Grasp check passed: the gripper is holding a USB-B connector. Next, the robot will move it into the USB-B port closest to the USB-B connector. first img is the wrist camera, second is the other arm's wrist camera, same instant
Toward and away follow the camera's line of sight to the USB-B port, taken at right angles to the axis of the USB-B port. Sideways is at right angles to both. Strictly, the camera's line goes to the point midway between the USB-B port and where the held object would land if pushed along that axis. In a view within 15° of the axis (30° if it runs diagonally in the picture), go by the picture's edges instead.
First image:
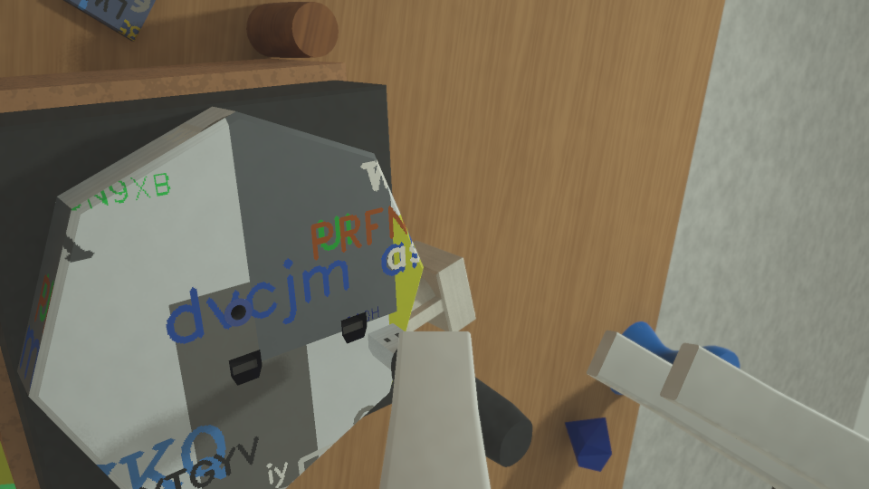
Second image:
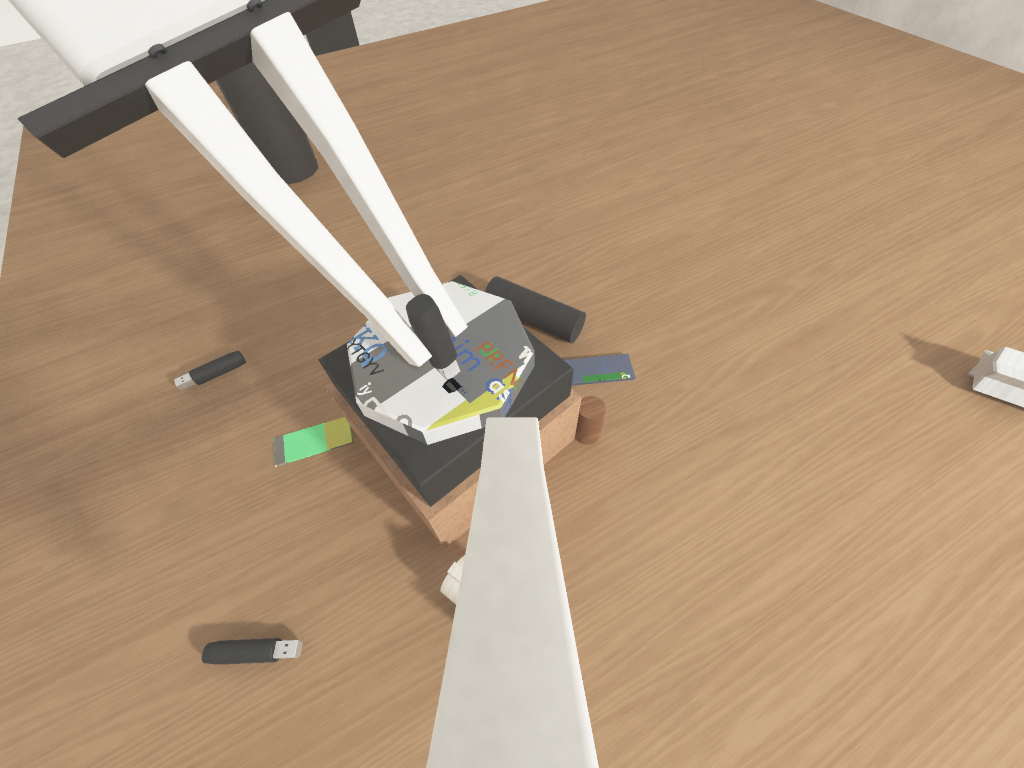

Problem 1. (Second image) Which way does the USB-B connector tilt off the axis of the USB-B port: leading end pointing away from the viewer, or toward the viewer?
Away
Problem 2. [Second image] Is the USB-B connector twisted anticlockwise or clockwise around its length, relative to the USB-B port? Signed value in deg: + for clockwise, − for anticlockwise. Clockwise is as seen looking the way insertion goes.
-3
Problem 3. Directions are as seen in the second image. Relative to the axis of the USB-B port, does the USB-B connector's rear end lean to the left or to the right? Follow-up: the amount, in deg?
6 deg left
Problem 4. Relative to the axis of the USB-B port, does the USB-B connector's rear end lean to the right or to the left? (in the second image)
Left
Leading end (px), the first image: [380, 339]
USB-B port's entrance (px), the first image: [354, 328]
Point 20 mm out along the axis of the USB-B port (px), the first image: [397, 354]
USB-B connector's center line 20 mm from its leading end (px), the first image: [428, 376]
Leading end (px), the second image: [449, 371]
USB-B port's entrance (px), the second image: [451, 385]
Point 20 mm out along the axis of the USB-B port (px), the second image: [445, 362]
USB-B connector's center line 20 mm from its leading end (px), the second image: [439, 348]
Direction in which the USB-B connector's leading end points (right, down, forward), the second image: [0.12, 0.50, 0.86]
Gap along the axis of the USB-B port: 11.9 mm
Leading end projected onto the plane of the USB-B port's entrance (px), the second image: [453, 385]
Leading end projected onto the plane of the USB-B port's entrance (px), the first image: [355, 325]
